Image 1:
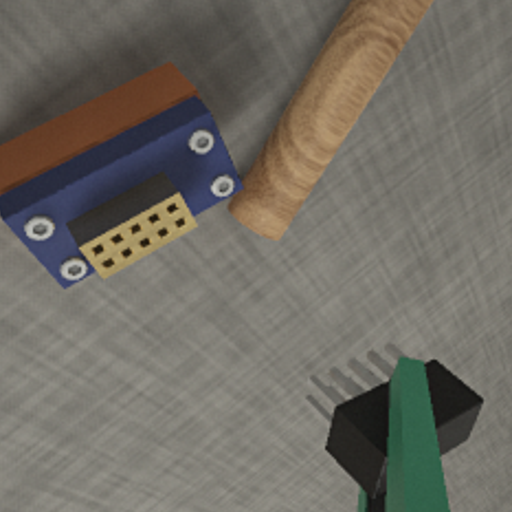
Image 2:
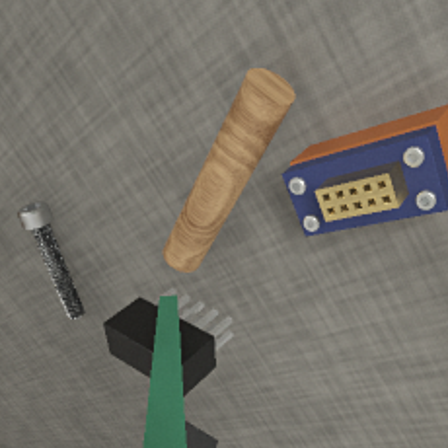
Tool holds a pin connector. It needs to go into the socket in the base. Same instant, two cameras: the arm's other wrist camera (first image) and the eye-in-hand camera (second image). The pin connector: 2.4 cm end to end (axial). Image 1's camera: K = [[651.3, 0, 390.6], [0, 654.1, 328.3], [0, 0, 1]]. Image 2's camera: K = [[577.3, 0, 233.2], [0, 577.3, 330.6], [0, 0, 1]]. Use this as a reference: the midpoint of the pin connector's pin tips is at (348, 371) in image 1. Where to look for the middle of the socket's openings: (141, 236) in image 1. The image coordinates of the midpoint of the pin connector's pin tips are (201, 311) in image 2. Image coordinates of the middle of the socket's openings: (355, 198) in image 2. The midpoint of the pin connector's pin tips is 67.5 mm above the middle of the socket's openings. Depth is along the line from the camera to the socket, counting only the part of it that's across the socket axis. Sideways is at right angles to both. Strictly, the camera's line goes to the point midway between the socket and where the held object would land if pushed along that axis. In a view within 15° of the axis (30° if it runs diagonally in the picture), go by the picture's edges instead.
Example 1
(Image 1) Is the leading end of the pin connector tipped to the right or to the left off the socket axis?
Left
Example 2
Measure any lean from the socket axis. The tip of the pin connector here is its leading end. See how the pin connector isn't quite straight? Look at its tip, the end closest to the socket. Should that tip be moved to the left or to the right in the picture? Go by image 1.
Right
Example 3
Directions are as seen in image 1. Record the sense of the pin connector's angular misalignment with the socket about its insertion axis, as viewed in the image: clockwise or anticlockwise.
clockwise
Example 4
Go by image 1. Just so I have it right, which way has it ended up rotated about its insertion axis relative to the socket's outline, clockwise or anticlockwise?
Clockwise
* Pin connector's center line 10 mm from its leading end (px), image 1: (381, 401)
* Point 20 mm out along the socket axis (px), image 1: (171, 283)
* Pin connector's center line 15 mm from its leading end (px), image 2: (165, 341)
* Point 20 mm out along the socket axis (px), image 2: (331, 225)
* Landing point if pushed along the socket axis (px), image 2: (304, 208)
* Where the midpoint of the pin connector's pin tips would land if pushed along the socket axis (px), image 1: (211, 199)
